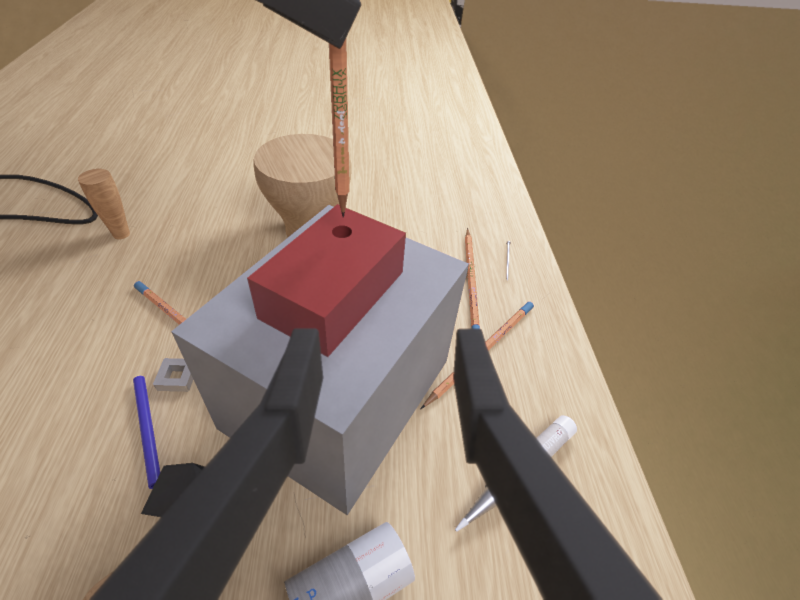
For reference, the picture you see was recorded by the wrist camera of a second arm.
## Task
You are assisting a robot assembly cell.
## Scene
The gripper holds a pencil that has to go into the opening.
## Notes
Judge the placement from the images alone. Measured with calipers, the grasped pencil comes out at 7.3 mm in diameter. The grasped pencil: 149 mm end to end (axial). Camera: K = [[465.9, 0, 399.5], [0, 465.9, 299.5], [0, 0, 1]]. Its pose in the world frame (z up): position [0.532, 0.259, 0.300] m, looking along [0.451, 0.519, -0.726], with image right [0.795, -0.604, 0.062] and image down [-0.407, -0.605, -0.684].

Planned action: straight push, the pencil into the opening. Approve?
Yes. It's lined up and straight, so push it straight in.

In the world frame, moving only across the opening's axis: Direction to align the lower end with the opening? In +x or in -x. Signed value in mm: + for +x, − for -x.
0

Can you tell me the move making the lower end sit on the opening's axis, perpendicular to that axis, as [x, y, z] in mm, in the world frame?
[-0.2, 1.5, 0.0]

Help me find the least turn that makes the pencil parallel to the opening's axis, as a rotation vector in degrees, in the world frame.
[0, 0, 0]

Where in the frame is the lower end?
(343, 217)

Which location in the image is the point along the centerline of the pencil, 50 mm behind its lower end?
(340, 128)

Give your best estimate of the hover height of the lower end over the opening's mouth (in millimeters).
11 mm

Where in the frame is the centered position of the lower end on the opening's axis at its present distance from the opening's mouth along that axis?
(341, 215)

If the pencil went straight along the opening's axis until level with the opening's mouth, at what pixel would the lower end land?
(343, 233)

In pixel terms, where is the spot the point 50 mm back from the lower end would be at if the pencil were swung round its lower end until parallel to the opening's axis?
(340, 128)
